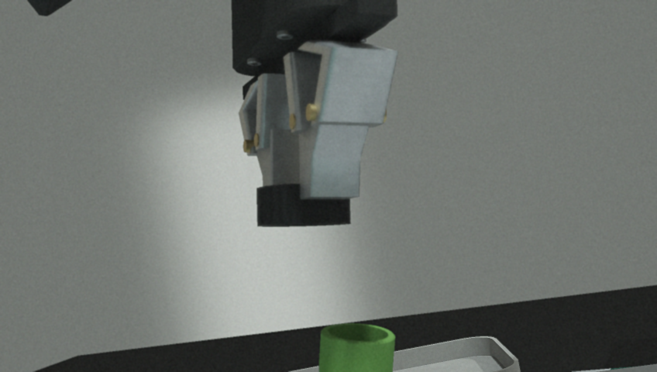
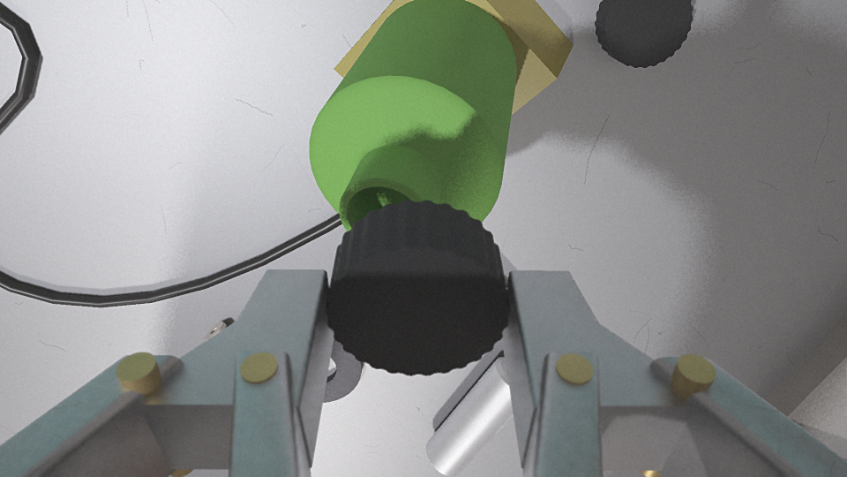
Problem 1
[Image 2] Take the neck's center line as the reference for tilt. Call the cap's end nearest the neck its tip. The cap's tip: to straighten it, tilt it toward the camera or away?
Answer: Toward, by 4°.
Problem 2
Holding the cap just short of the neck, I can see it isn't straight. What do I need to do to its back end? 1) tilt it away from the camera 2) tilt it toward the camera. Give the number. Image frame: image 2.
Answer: 1
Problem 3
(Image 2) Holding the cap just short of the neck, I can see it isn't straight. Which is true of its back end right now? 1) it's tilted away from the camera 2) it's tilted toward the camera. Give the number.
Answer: 2
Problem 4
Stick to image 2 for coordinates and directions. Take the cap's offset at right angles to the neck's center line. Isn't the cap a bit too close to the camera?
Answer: Yes
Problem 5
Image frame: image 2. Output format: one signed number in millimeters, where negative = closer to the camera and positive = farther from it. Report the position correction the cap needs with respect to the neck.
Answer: 17.7
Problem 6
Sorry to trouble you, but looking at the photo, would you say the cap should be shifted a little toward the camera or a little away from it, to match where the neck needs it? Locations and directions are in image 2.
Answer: away
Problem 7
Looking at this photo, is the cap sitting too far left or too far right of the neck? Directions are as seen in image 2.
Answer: It's sitting too far right.
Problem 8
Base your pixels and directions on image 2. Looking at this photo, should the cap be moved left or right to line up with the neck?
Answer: It should be moved left.
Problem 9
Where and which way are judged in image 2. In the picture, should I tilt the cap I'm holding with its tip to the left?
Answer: No
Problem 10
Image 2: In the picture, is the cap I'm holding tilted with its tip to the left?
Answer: Yes
